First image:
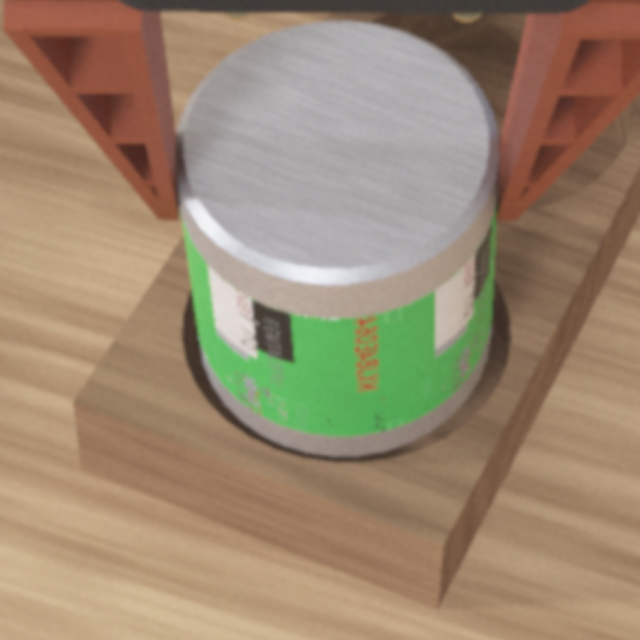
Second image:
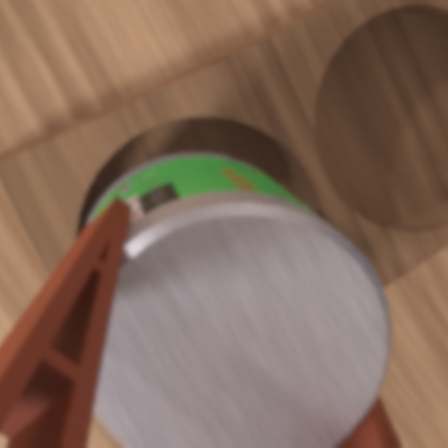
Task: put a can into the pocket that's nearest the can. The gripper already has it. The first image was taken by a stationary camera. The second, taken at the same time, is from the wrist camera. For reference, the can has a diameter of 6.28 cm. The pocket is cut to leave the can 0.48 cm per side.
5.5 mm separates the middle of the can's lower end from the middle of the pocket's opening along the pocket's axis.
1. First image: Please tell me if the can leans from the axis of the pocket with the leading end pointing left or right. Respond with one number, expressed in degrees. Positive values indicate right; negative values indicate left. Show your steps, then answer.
Leading end at (345, 334)
50 mm back along its center line: (339, 201)
If it were straight, that would be at (349, 179)
The difference has a component of 9.8 px left
At about 5.0 px/mm, that's 9.8 / 5.0 = 2.0 mm
Its back end leans asin(2.0 / 50) = 2° that way, so its leading end points right
=> 2

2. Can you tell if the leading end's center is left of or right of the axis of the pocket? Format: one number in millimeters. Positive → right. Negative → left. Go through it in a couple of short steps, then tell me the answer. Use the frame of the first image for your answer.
Leading end at (345, 334), pocket at (346, 328)
Gap along the axis ≈ 5.5 mm
Pushed straight in, it lands at (344, 349)
Its miss has a component of 1.3 px left
Scale that way ≈ 4.56 px/mm
Offset = 1.3 / 4.56 = 0.3 mm
=> -0.3

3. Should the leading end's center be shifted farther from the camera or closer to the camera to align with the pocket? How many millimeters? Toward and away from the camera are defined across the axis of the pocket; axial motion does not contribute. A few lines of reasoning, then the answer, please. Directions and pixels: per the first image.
The first image: leading end at (345, 334), pocket at (346, 328)
The second image: leading end at (195, 260), pocket at (205, 241)
Let g be the gap along the axis, d the offset away from the first image's camera, and s the offset to the right in the first image
s ≈ -0.3 mm
In the first image it looks -1.3 mm out along the axis: 0.62 g + 0.78 d = -1.3
In the second image it looks 6.0 mm across the axis (down is positive): -1.0 d - 0.01 s = 6.0
Solving: g = 5.4 mm, d = -6.0 mm
=> farther, 6.0 mm

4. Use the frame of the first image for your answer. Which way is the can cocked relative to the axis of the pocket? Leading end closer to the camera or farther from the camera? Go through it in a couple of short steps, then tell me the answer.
If it were straight, the can would be seen about 38° from end-on
It's seen about 32° from end-on
Its back end leans 38 - 32 = 6° closer to the camera, so its leading end points farther from the camera
=> farther
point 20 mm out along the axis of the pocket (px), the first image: (348, 269)
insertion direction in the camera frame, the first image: [-0.02, 0.61, 0.79]
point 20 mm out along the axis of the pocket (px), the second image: (223, 256)
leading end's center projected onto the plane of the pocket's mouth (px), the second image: (191, 256)
